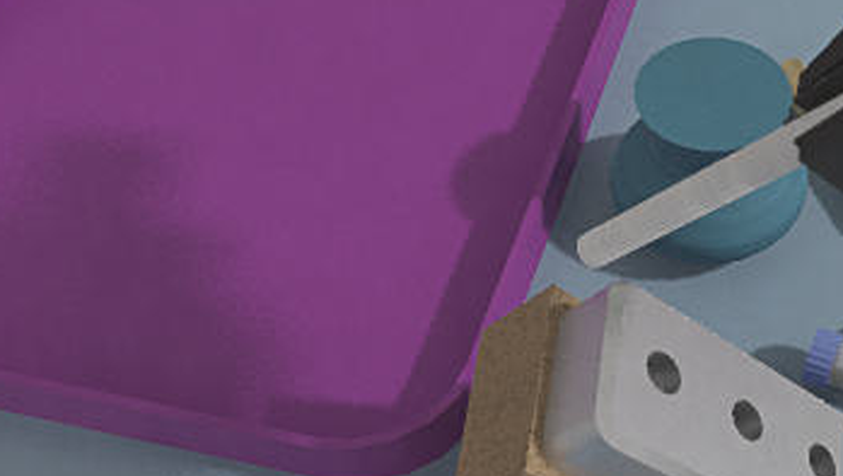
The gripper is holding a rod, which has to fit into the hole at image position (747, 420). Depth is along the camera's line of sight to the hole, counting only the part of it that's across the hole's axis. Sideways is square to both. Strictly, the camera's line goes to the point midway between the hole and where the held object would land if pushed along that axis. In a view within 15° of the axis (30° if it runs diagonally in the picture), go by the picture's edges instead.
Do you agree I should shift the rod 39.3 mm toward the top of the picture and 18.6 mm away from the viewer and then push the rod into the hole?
No. That move goes the wrong way. Tilt the rod's tail end 5° toward the top of the picture and 5° away from the viewer, pivoting on its tip. Move the rod 39.3 mm toward the bottom of the picture and 18.6 mm away from the viewer. Then push it straight in.
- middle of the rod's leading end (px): (591,251)
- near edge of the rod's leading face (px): (579,255)
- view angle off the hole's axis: 53°
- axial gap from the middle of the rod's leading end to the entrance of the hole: 2.2 mm
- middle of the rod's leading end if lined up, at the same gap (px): (756,416)
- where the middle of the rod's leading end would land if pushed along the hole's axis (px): (582,256)
